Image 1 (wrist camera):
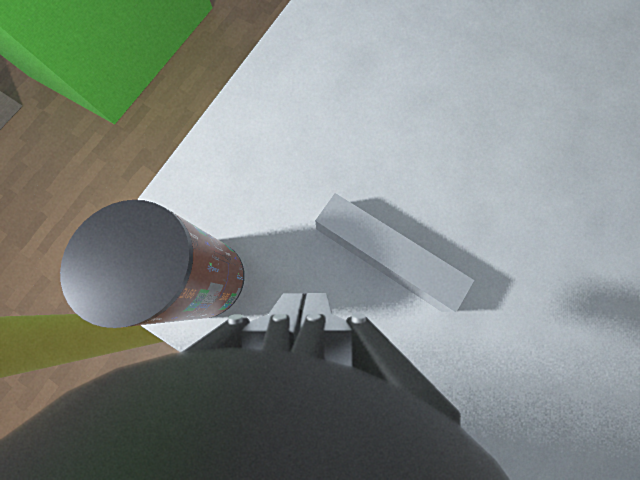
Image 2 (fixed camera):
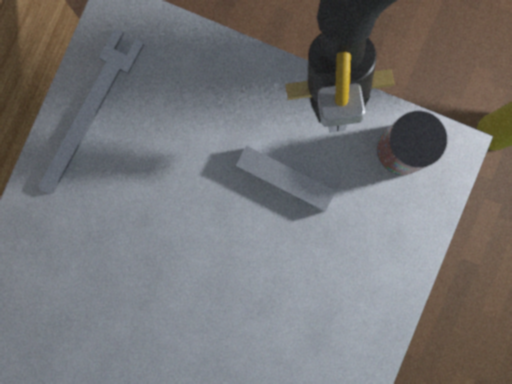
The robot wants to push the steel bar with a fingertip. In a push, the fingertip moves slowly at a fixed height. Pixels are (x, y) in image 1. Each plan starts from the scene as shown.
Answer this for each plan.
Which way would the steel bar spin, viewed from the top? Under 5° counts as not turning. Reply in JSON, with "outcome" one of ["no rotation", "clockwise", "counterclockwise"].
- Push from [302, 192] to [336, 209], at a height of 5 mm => {"outcome": "no rotation"}
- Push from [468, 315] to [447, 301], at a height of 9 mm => {"outcome": "no rotation"}
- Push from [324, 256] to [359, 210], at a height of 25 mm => {"outcome": "clockwise"}
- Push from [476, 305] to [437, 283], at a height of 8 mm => {"outcome": "no rotation"}
